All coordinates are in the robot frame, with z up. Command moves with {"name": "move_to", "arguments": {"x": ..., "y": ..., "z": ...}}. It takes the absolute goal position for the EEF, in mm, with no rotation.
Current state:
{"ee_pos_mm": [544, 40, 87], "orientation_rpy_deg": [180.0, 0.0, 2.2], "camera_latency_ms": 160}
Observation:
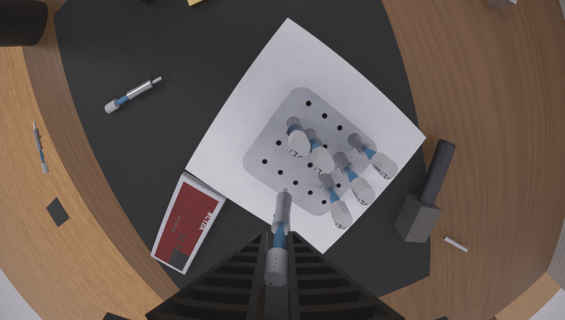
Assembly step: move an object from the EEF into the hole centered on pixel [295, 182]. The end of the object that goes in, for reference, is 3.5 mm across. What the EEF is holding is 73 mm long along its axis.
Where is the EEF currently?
[544, 40, 87]
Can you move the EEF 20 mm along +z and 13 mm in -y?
{"name": "move_to", "arguments": {"x": 544, "y": 27, "z": 107}}
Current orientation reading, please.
[180.0, 0.0, 2.2]
